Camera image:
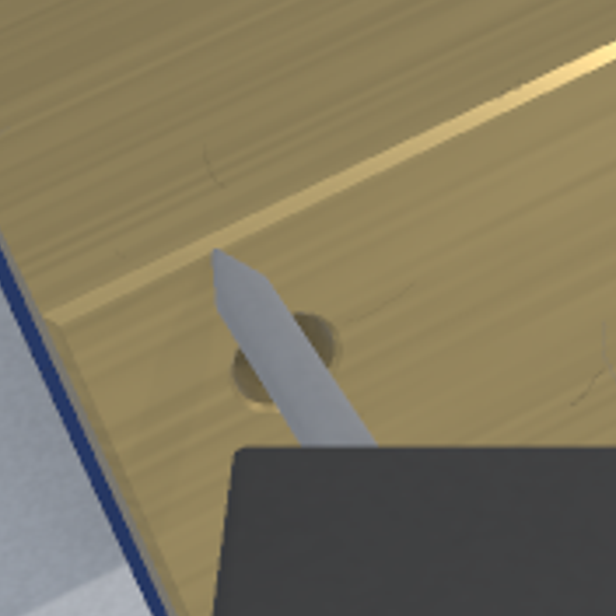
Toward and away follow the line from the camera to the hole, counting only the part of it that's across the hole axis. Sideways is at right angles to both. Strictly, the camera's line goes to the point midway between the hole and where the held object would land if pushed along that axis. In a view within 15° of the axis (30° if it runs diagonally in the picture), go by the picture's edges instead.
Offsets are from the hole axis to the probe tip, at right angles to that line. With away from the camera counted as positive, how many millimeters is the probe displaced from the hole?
-9 mm
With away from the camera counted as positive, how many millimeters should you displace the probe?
9 mm
